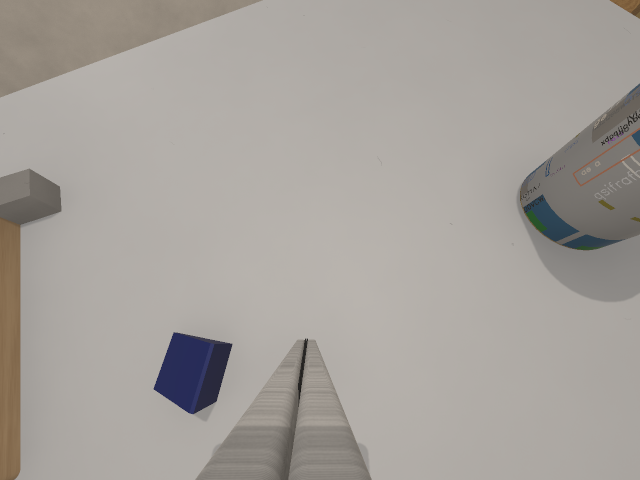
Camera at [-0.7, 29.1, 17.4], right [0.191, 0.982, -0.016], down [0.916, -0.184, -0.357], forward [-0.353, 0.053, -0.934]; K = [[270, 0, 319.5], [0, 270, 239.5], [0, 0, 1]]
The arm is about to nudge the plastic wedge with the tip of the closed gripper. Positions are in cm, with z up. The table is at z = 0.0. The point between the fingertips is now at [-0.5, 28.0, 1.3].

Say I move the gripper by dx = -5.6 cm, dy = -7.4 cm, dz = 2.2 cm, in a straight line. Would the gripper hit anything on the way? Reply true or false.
false

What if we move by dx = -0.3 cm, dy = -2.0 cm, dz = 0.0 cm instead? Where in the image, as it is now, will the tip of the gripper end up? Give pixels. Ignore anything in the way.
[269, 352]

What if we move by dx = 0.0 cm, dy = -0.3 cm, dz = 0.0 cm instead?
[301, 351]

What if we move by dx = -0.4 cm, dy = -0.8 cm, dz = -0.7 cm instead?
[292, 346]
